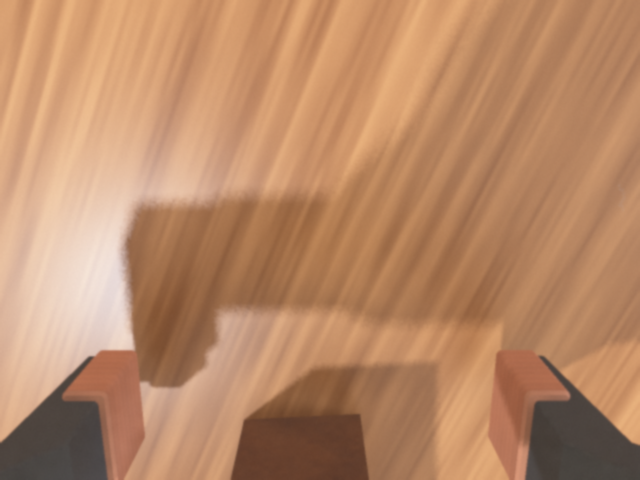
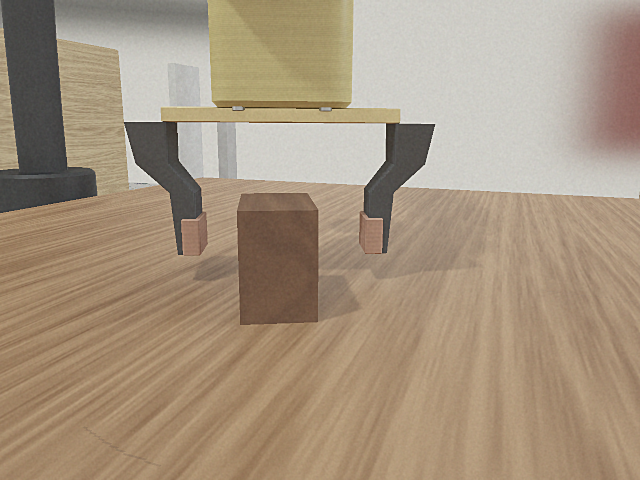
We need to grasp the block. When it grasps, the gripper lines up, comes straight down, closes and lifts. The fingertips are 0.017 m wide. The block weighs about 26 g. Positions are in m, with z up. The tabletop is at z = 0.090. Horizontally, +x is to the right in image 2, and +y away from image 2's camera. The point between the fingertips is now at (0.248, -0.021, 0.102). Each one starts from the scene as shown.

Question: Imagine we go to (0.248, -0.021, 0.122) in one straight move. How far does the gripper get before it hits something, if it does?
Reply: All the way

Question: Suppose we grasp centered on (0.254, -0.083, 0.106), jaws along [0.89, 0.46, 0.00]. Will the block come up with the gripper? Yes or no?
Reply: No

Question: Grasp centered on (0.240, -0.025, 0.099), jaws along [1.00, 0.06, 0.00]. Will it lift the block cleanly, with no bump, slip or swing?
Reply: No.

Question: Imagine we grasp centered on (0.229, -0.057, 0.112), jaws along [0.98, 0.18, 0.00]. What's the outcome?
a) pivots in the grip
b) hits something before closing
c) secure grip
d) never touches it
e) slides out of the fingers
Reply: c

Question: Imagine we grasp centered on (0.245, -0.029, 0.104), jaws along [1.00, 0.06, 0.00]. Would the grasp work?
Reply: Yes

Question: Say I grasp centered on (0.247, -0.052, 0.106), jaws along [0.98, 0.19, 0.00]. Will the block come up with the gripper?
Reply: Yes.

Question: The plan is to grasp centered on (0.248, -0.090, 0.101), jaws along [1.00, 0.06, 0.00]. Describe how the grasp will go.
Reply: The fingers miss it, and close on air.

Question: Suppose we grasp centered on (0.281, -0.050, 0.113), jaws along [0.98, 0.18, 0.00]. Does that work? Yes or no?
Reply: No

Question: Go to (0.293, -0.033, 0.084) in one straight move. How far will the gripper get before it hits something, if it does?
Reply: About 0.021 m

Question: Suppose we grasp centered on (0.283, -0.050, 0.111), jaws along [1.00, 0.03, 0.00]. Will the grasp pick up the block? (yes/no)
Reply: no

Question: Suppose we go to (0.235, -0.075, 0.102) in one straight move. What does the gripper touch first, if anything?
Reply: Nothing

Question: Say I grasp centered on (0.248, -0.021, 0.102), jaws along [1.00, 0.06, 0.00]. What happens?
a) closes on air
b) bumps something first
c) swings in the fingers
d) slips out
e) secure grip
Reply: a
